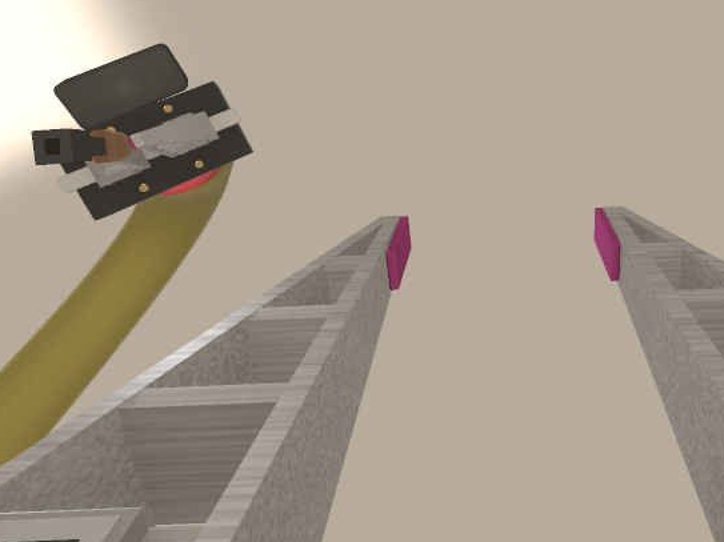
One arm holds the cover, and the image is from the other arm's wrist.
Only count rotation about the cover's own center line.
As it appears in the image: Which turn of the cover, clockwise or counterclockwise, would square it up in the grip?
Counterclockwise
